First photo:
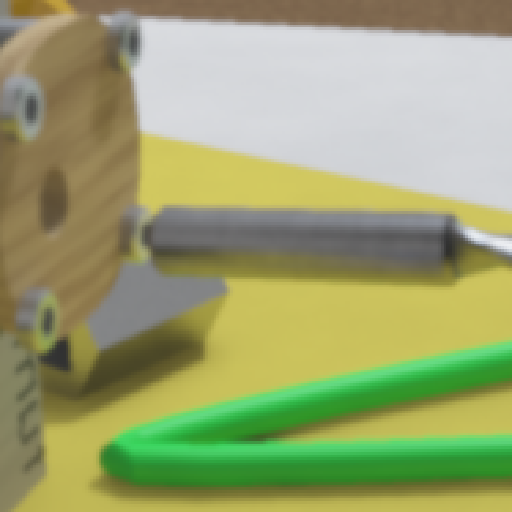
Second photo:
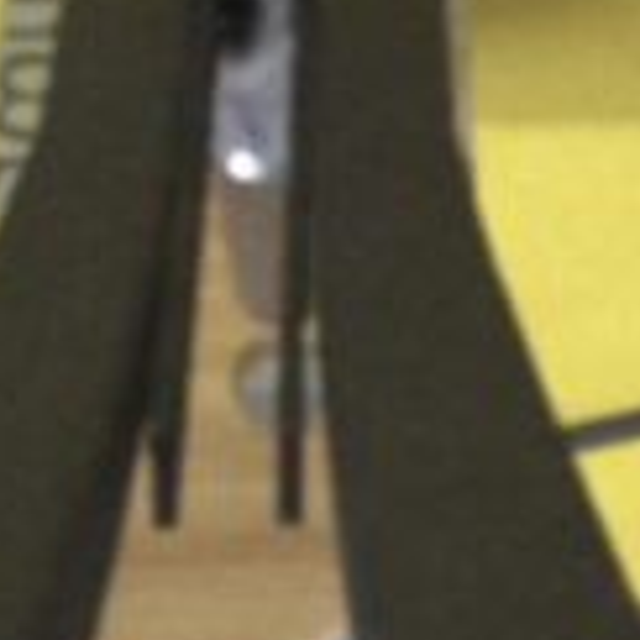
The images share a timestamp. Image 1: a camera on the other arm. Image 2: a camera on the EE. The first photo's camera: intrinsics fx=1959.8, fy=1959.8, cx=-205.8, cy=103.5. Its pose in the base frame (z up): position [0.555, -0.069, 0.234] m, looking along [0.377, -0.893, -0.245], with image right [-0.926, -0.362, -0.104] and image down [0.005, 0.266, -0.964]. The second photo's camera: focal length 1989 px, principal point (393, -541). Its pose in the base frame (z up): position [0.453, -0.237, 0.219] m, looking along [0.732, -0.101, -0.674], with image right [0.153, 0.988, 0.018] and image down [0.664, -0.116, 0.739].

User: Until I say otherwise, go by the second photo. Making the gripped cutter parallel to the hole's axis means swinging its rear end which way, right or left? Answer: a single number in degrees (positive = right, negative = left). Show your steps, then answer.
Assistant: Leading end at (282, 278)
30 mm back along its center line: (266, 120)
If it were straight, that would be at (268, 98)
The difference has a component of 3.6 px left
At about 16.28 px/mm, that's 3.6 / 16.28 = 0.2 mm
Its rear end leans asin(0.2 / 30) = 0° that way
Answer: 0
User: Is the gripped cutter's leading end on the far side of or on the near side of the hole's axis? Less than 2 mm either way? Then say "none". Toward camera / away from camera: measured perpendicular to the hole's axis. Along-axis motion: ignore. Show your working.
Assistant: The second photo: leading end at (282, 278), hole at (282, 379)
The first photo: leading end at (158, 240), hole at (54, 202)
Let g be the gap along the axis, d the offset away from the second photo's camera, and s the offset to the right in the second photo
s ≈ 0.6 mm
In the second photo it looks 6.7 mm out along the axis: 0.3 g + 0.95 d - 0.01 s = 6.7
In the first photo it looks 11.2 mm out along the axis: 0.92 g + 0.17 d - 0.36 s = 11.2
Solving: g = 11.8 mm, d = 3.3 mm
Answer: far side
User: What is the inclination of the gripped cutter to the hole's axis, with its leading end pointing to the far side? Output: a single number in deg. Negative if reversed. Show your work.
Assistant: If it were straight, the gripped cutter would be seen about 20° from end-on
It's seen about 18° from end-on
Its rear end leans 20 - 18 = 2° to the near side, so its leading end points to the far side
Answer: +2
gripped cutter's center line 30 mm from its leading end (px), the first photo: (446, 249)
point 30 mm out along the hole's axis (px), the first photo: (326, 222)
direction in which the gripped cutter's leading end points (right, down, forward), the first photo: [-0.85, 0.01, 0.53]
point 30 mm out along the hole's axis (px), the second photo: (269, 226)
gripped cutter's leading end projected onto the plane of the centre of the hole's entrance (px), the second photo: (287, 334)
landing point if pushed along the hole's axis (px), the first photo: (55, 232)
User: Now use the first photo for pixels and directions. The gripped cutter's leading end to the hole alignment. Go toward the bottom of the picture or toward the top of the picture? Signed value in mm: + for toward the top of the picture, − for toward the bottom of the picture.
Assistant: +3.2
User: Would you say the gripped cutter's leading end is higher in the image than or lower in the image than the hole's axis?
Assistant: lower
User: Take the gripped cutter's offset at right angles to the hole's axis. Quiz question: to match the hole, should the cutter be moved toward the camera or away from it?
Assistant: Toward it
